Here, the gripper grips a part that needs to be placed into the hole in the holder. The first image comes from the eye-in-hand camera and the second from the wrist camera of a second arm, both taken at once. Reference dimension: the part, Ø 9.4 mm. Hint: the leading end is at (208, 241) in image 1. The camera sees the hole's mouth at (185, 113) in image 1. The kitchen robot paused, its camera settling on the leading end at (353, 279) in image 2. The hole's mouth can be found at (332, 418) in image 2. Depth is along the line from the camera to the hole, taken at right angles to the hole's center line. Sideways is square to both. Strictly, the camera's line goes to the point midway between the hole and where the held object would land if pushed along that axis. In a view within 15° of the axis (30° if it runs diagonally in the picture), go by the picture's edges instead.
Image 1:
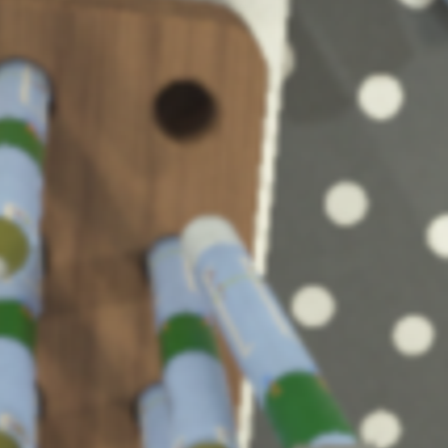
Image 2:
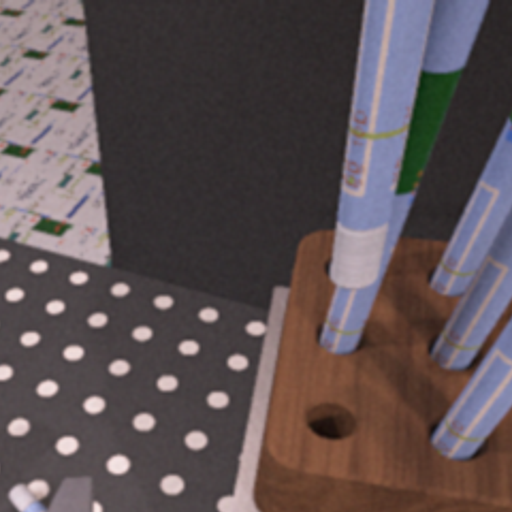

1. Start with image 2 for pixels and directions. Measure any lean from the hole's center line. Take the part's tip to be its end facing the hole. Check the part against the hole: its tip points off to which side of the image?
Right

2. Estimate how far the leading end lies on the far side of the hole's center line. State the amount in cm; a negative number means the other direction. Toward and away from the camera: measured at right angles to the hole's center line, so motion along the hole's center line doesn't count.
1.46

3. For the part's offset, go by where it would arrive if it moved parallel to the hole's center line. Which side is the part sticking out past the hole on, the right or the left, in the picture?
left

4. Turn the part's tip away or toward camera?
away

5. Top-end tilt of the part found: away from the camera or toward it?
The top end is tilted 3° away from the camera.
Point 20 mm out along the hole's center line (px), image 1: (191, 139)
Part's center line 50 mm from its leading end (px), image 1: (275, 363)
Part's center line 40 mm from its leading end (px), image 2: (394, 34)
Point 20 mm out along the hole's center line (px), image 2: (357, 355)
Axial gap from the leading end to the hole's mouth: 2.61 cm
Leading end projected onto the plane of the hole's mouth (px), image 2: (323, 369)
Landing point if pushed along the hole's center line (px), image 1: (198, 201)
